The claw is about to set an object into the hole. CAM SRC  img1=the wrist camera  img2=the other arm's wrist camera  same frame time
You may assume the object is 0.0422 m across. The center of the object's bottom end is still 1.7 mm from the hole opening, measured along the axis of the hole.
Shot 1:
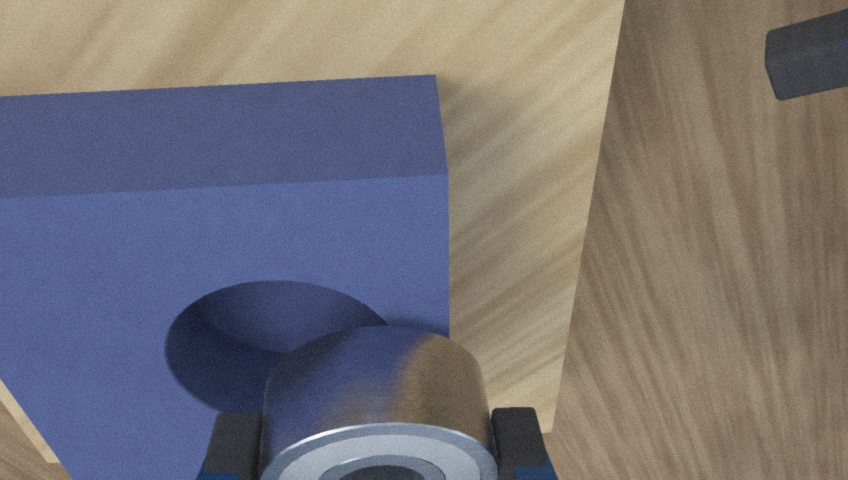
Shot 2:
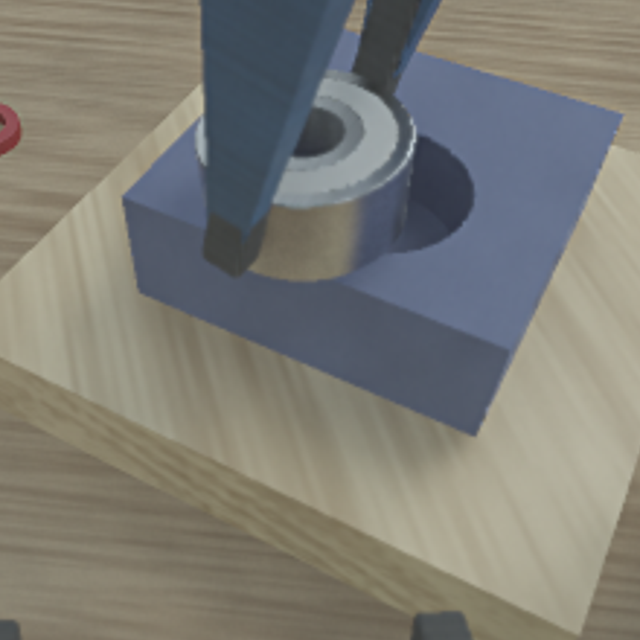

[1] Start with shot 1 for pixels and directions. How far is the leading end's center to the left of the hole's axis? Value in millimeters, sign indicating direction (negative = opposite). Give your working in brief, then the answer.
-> Leading end at [375, 393], hole at [285, 362]
Gap along the axis ≈ 1.7 mm
Pushed straight in, it lands at [375, 385]
Its miss has a component of 91.7 px to the right
Scale that way ≈ 5.26 px/mm
Offset = 91.7 / 5.26 = 17.4 mm
Final answer: -17.4

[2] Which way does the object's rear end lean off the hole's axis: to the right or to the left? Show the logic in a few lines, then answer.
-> Leading end at [375, 393]
10 mm back along its center line: [378, 440]
If it were straight, that would be at [375, 438]
The difference has a component of 2.5 px to the right
At about 5.44 px/mm, that's 2.5 / 5.44 = 0.5 mm
Its rear end leans asin(0.5 / 10) = 3° that way, so its leading end points to the left
Final answer: right

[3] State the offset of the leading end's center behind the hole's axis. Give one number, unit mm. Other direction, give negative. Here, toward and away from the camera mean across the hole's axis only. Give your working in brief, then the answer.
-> Shot 1: leading end at [375, 393], hole at [285, 362]
Shot 2: leading end at [305, 207], hole at [375, 184]
Let g be the gap along the axis, d the offset away from shot 1's camera, and s the offset to the right in shot 1
s ≈ 17.4 mm
In shot 1 it looks 4.5 mm out along the axis: 0.79 g + 0.61 d - 0.05 s = 4.5
In shot 2 it looks -13.9 mm across the axis (right is positive): -0.89 d - 0.46 s = -13.9
Solving: g = 1.7 mm, d = 6.6 mm
Final answer: 6.6

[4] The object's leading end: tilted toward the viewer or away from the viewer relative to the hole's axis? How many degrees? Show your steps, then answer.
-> Leading end at [375, 393]
10 mm back along its center line: [378, 440]
If it were straight, that would be at [375, 438]
The difference has a component of 1.4 px away from the viewer
At about 3.02 px/mm, that's 1.4 / 3.02 = 0.5 mm
Its rear end leans asin(0.5 / 10) = 3° that way, so its leading end points toward the viewer
Final answer: toward, 3 degrees
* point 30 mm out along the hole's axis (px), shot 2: [394, 57]
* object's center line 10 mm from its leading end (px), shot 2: [304, 169]
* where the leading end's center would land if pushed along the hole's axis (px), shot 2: [305, 213]
